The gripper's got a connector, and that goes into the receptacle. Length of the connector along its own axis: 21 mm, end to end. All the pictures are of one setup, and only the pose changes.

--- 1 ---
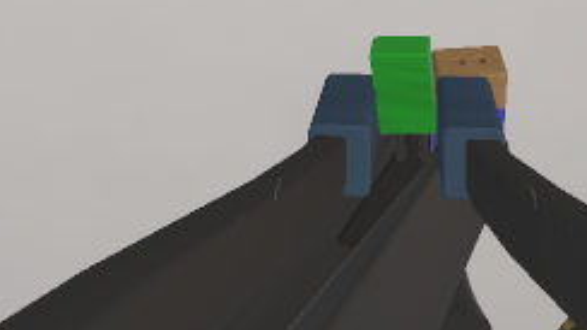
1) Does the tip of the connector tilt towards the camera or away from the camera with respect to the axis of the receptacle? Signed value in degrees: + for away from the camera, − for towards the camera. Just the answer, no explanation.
0
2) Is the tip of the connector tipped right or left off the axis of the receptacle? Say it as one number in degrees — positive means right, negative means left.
6

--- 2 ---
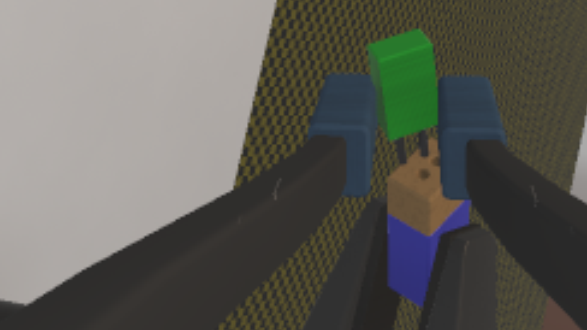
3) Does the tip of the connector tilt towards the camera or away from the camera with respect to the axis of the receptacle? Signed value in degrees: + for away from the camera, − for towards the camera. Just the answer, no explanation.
-1
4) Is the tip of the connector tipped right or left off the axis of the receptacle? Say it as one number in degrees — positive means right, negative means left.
6

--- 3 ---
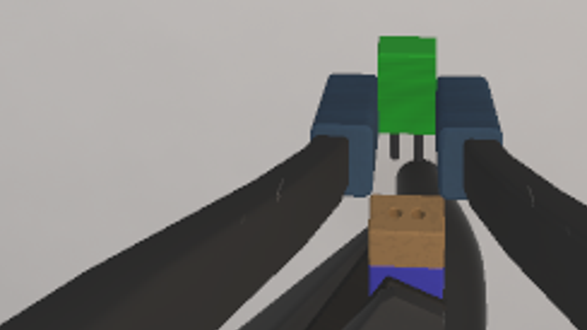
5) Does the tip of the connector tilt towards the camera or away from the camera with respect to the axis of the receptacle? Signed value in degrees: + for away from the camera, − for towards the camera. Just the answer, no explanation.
0
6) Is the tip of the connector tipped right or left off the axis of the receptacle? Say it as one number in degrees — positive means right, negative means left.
0

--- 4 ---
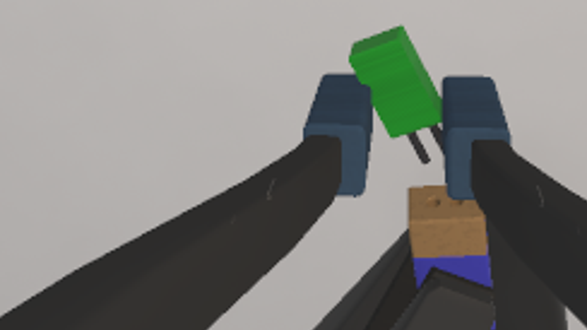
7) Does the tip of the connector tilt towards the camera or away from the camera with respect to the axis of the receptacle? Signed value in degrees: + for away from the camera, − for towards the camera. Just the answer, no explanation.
-9
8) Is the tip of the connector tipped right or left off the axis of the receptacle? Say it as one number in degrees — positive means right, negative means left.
19

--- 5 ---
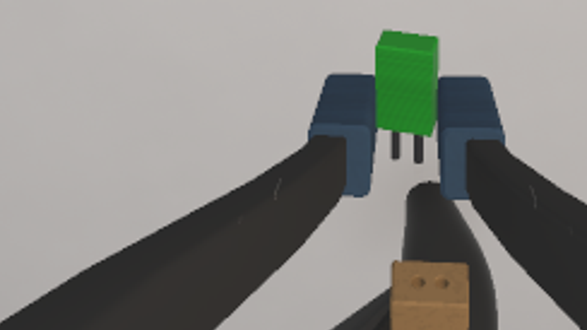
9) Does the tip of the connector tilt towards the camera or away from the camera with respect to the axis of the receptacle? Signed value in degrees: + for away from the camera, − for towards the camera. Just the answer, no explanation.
-4
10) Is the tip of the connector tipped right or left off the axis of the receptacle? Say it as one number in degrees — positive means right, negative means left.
0
